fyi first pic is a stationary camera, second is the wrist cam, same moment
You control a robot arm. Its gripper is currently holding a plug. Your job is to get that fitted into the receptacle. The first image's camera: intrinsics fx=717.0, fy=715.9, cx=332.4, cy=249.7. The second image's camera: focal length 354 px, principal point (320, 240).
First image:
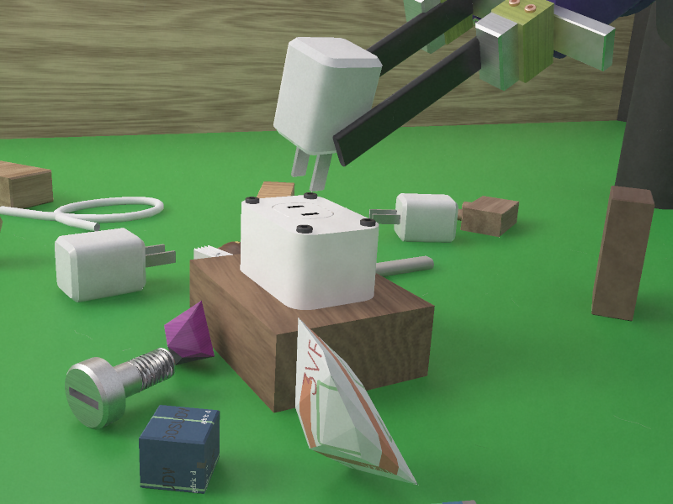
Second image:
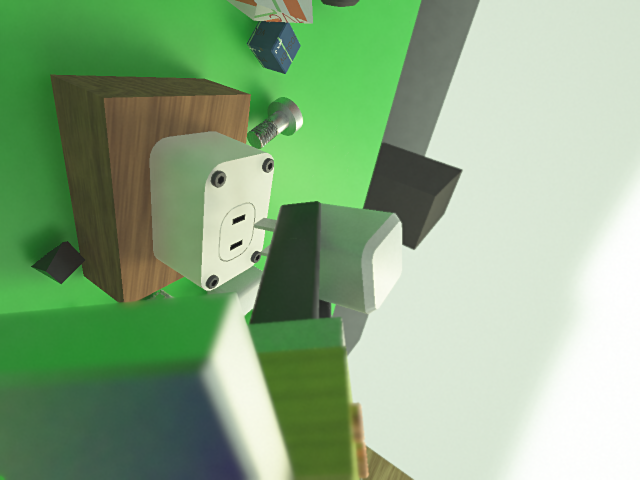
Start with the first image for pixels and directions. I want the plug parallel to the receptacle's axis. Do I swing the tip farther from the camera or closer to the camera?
closer
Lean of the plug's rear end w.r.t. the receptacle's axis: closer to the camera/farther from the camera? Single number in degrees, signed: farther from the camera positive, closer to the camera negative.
-13
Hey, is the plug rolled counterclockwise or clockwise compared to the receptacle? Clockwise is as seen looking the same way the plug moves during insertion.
counterclockwise
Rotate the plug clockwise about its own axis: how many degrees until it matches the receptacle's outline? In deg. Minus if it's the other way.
+10
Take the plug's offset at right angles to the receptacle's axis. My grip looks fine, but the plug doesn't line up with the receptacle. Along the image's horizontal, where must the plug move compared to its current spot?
To the left of it.
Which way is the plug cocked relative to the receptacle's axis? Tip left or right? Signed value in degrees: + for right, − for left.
-9
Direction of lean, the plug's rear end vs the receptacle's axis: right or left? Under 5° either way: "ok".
right
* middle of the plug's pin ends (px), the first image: (307, 183)
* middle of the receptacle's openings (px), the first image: (302, 210)
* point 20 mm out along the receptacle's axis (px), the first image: (304, 162)
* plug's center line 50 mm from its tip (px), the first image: (334, 61)
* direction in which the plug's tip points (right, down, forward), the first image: [-0.21, 0.84, 0.50]
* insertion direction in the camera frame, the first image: [-0.05, 0.95, 0.30]
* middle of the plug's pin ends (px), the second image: (261, 236)
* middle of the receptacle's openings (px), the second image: (237, 232)
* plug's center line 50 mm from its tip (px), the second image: (374, 261)
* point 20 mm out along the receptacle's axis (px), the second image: (274, 252)
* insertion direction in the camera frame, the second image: [-0.83, -0.41, 0.37]
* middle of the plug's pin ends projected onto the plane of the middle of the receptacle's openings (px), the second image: (239, 224)
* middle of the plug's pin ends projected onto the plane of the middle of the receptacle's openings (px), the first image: (305, 212)
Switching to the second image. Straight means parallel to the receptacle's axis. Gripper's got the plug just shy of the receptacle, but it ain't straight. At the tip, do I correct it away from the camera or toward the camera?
Toward
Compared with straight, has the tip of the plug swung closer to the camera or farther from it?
farther
